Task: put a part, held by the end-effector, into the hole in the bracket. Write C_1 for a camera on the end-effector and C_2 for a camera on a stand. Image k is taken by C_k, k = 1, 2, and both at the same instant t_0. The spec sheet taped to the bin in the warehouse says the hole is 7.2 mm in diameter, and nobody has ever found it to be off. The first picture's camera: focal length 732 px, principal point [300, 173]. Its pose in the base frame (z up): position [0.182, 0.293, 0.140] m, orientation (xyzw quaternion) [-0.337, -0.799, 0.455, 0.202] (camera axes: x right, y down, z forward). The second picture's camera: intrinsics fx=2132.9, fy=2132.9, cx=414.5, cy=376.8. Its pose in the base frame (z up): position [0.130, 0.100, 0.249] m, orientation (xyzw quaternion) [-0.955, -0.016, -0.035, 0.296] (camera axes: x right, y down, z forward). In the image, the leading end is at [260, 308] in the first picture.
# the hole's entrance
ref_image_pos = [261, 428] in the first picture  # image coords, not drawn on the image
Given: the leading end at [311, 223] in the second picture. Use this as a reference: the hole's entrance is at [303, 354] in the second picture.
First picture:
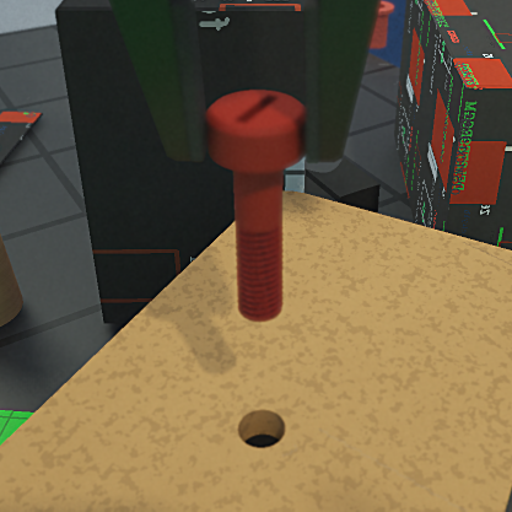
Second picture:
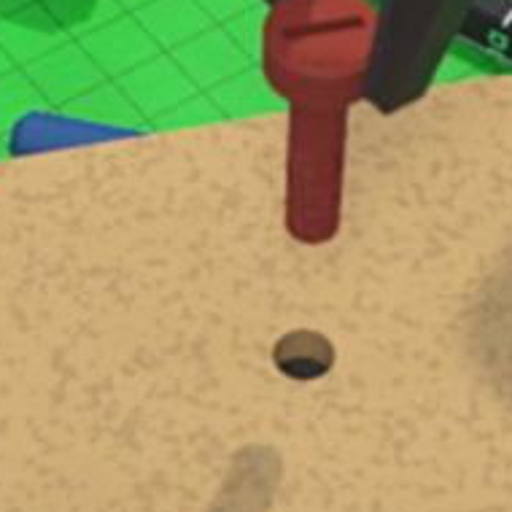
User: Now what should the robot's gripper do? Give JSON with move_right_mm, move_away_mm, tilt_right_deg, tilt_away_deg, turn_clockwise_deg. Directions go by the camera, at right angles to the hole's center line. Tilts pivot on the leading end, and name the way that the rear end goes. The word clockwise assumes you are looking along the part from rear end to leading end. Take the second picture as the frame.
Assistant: {"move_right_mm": -0.1, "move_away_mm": -0.2, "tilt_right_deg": 0, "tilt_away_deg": 0, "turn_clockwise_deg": 0}
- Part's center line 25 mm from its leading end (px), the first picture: [257, 141]
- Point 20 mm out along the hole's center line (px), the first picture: [260, 326]
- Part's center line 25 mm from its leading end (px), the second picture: [321, 58]
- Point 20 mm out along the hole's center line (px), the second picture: [310, 245]
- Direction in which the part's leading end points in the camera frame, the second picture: [-0.08, 0.56, 0.82]
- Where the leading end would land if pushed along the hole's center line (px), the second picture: [304, 353]
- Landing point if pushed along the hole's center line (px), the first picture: [262, 429]
